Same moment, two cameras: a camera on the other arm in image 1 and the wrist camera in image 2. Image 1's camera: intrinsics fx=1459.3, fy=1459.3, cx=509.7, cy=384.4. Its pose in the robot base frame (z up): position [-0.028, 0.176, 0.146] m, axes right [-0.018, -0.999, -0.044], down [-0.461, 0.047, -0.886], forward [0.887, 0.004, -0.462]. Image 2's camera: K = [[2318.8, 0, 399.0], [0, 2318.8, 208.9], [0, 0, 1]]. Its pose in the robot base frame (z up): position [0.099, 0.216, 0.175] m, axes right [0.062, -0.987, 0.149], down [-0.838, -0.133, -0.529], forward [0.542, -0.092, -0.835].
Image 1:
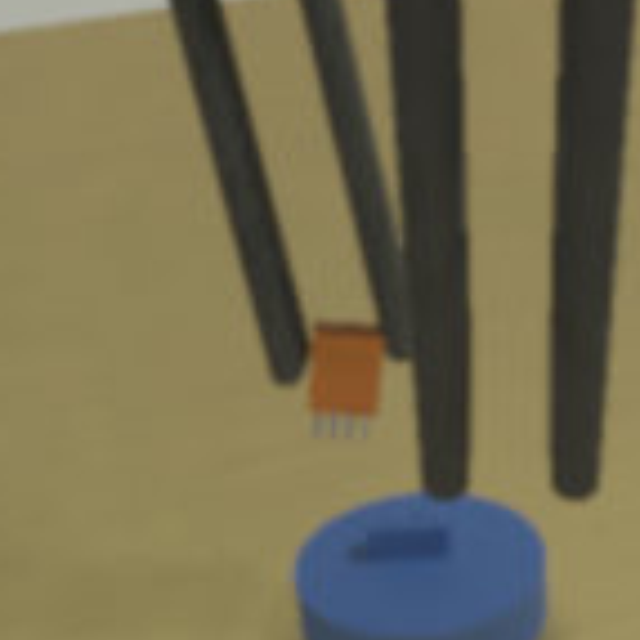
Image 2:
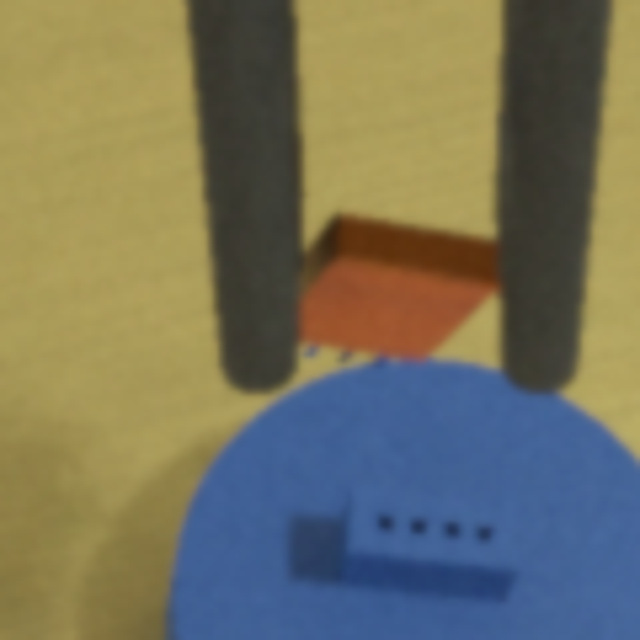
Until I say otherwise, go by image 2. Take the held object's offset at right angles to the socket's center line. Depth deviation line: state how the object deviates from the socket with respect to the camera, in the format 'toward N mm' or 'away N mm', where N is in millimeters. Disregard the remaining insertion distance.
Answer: away 4.6 mm
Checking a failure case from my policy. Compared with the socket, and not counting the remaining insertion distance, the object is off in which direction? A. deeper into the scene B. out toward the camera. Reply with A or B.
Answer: A
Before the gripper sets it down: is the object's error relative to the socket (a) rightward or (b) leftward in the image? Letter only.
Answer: b
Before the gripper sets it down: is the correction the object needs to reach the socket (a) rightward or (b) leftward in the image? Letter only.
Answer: a
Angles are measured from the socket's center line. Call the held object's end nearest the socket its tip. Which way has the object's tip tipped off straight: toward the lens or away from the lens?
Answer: Away from the lens, by 7°.
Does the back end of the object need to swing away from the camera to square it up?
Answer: Yes
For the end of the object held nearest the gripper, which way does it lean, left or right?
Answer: right
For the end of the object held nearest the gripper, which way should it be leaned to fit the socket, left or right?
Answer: left
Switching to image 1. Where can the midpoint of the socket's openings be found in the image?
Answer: (408, 519)
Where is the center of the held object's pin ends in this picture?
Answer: (340, 438)
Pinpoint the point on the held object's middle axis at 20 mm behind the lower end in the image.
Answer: (348, 339)
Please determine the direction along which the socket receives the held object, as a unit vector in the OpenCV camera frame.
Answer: [0.04, 0.89, 0.46]
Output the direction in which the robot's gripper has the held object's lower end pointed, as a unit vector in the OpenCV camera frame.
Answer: [-0.13, 0.80, 0.59]
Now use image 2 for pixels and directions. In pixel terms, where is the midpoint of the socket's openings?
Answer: (435, 527)
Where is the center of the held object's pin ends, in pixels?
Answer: (324, 354)
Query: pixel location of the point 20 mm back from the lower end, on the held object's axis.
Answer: (408, 260)
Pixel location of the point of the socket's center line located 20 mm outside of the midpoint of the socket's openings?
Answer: (483, 405)
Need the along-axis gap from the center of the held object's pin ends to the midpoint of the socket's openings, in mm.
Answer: 11.8 mm
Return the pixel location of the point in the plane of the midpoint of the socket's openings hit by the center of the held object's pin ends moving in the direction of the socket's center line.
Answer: (305, 427)
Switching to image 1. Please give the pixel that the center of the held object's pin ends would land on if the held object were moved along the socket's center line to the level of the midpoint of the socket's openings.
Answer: (347, 499)
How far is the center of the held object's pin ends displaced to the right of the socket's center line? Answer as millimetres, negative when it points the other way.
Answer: -9.6
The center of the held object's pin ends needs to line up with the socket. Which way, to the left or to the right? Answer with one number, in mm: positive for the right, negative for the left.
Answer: +9.6
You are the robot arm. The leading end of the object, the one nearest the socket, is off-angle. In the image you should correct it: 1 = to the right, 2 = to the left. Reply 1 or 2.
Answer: 1
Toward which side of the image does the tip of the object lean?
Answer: Left
